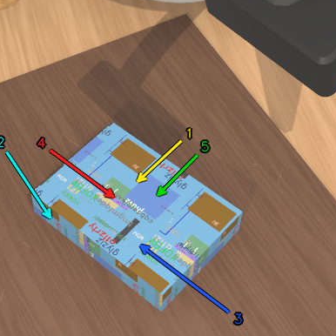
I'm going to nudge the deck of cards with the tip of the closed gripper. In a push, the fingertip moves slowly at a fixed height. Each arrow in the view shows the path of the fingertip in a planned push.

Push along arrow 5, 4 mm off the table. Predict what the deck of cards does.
It slides along with almost no turn.
